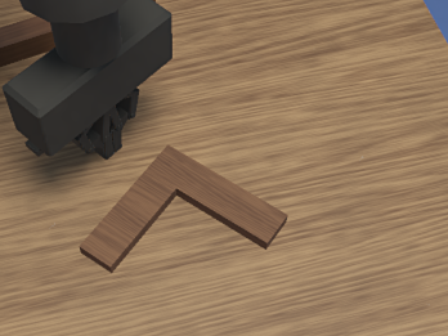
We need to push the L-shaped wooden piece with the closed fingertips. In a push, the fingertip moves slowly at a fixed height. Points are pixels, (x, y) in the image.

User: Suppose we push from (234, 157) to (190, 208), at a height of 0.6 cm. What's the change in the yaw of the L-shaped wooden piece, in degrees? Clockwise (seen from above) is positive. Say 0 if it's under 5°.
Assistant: 10
